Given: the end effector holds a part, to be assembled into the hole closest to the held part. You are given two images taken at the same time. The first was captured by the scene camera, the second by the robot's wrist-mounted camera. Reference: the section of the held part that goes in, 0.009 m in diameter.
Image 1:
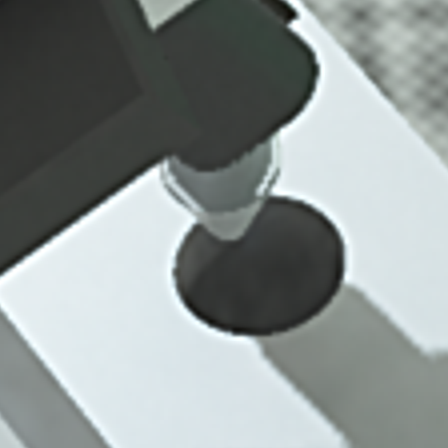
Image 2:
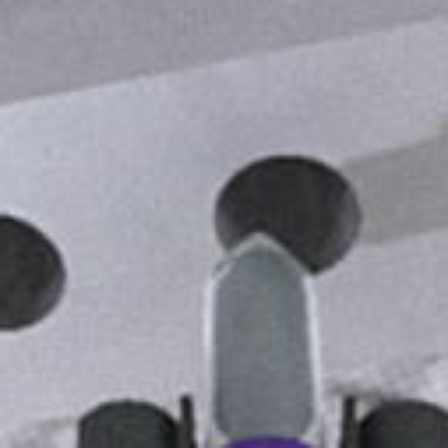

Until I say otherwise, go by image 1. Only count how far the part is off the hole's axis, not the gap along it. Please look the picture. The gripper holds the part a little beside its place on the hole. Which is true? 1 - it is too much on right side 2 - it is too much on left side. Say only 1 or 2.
2
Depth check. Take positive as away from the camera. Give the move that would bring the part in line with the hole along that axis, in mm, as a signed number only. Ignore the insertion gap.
-2.2
